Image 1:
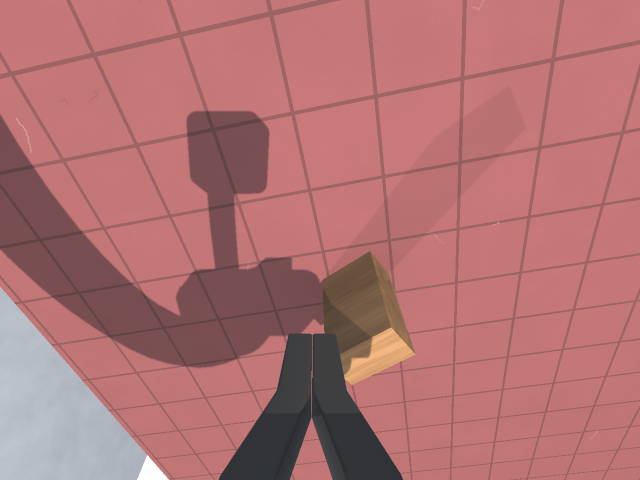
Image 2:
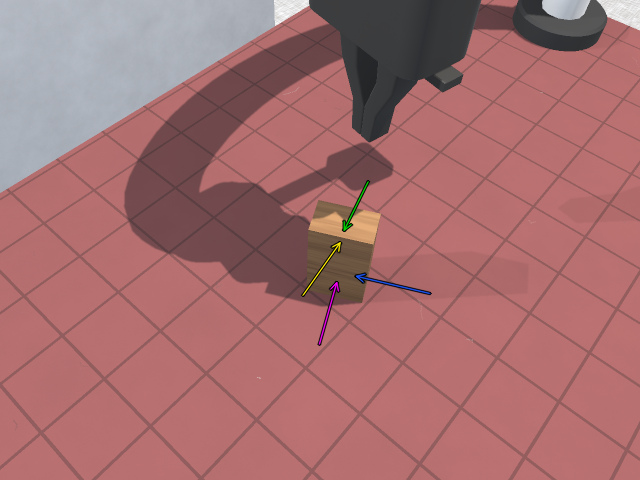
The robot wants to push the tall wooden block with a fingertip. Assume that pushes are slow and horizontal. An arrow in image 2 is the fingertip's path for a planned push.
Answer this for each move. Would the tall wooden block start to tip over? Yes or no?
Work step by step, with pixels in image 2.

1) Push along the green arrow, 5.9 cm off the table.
Center of mass: [341, 254]
Path: [368, 181] to [344, 230]
The push is 5.9 cm up, and the edge of the base is 1.2 cm past the center of mass.
Tipping takes table friction over about 0.2, and most tables have more.
Answer: Yes
